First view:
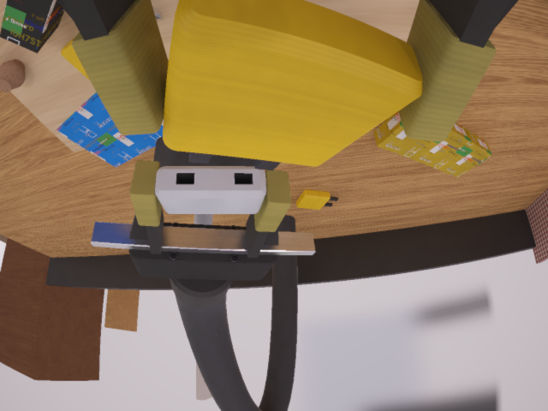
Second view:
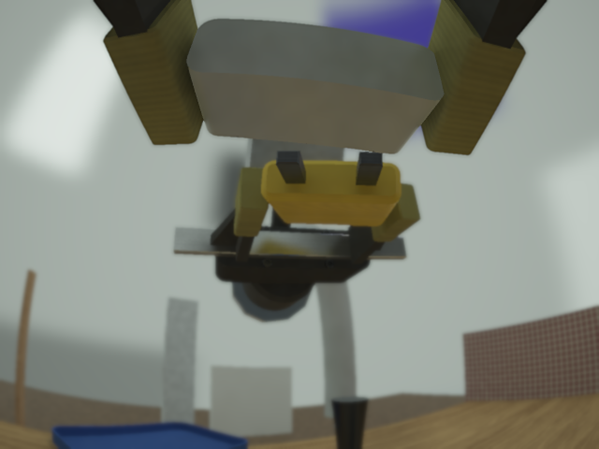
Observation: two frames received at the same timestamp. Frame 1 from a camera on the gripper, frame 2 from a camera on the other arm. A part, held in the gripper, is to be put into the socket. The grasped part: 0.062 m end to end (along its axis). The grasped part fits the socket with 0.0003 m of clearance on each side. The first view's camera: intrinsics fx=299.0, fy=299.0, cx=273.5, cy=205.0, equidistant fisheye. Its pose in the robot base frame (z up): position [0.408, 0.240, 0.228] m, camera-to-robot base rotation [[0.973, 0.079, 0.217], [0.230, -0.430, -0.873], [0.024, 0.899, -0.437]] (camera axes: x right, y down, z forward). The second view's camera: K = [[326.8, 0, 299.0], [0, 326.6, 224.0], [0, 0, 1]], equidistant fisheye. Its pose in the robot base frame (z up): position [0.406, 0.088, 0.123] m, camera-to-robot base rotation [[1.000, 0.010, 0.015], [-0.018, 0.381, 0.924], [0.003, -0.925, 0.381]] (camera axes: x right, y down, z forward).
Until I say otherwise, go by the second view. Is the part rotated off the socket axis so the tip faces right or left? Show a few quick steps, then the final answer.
Tip at [329, 157]
50 mm back along its center line: [332, 203]
If it were straight, that would be at [307, 212]
The difference has a component of 21.5 px right
At about 2.46 px/mm, that's 21.5 / 2.46 = 8.7 mm
Its rear end leans asin(8.7 / 50) = 10° that way, so its tip points left
Final answer: left

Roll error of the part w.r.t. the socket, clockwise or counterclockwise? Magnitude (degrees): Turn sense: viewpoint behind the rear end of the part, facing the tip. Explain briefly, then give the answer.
Across its tip, its midline runs from [276, 156] to [382, 158]
Matched to the socket, that would run from [276, 156] to [382, 159]
So it's rolled about 1° clockwise
Final answer: clockwise, 1 degree

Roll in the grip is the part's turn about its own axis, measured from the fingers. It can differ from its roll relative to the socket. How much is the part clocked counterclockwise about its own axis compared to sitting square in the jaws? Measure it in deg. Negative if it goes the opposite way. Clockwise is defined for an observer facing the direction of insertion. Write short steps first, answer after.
Across its tip, its midline runs from [276, 156] to [382, 158]
Square in the fingers, that would run from [275, 159] to [382, 156]
So it's rolled about 3° counterclockwise
Final answer: 3

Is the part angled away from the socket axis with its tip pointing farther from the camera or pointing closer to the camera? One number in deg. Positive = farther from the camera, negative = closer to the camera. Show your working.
Tip at [329, 157]
50 mm back along its center line: [332, 203]
If it were straight, that would be at [307, 212]
The difference has a component of 15.3 px farther from the camera
At about 2.31 px/mm, that's 15.3 / 2.31 = 6.6 mm
Its rear end leans asin(6.6 / 50) = 8° that way, so its tip points closer to the camera
Final answer: -8
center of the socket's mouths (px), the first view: [214, 178]
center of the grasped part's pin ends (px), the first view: [231, 161]
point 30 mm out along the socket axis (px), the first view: [212, 136]
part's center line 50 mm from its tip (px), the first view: [295, 67]
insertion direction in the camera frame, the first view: [-0.16, 0.32, 0.94]
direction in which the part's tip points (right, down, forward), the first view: [-0.36, 0.22, 0.91]
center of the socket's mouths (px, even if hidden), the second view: [313, 124]
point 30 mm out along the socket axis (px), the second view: [300, 177]
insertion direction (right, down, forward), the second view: [0.09, -0.26, -0.96]
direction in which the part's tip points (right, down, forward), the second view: [-0.12, -0.18, -0.98]
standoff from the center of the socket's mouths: 14.8 mm
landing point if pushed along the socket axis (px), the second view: [340, 127]
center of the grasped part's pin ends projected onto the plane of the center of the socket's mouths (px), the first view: [230, 178]
